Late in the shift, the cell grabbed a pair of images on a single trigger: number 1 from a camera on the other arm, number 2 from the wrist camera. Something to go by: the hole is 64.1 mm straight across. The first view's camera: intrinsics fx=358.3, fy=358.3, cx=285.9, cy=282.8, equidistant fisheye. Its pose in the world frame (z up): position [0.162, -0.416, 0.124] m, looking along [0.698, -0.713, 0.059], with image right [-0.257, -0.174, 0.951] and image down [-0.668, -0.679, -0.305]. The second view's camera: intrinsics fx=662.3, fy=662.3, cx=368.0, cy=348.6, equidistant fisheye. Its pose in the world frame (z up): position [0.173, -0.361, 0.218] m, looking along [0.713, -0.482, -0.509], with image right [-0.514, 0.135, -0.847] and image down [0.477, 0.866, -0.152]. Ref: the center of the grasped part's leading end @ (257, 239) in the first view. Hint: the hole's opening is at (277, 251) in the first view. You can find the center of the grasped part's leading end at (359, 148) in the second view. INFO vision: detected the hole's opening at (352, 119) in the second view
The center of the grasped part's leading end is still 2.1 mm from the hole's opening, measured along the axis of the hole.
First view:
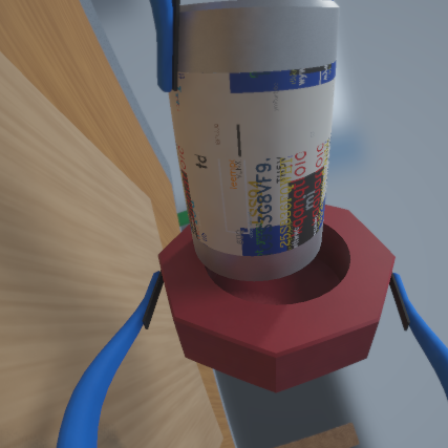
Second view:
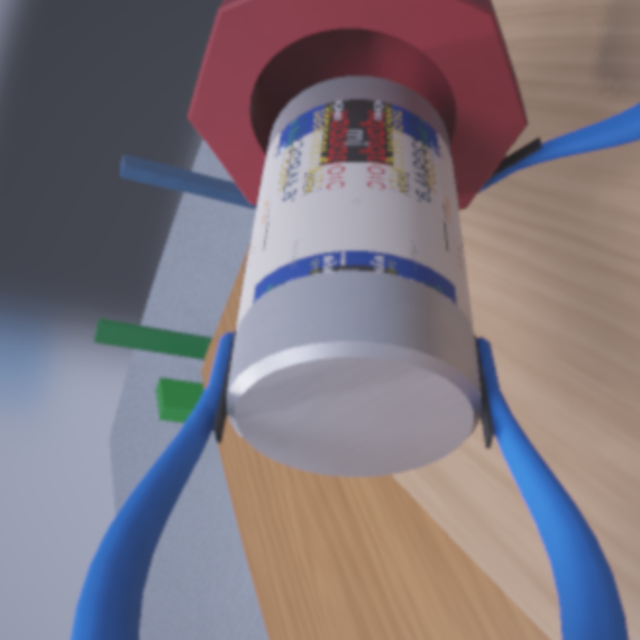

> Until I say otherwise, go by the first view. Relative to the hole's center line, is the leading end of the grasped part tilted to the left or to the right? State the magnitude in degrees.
0.8° right
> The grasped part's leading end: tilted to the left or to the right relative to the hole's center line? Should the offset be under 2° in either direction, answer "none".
none
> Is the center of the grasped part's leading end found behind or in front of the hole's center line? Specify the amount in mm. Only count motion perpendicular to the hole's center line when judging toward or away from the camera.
5.8 mm behind
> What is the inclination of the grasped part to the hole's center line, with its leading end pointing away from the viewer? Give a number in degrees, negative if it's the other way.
2.3
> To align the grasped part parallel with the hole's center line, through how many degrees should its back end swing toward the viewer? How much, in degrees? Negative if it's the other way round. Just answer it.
-2.3
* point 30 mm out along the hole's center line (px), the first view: (277, 190)
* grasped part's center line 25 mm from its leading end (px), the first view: (255, 191)
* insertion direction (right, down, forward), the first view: [-0.02, 0.73, 0.69]
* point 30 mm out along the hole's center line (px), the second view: (346, 181)
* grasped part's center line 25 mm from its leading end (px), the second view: (358, 200)
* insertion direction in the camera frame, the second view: [0.04, -0.82, 0.58]
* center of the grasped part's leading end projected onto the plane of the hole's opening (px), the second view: (360, 144)
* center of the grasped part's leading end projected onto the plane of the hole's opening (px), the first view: (257, 243)
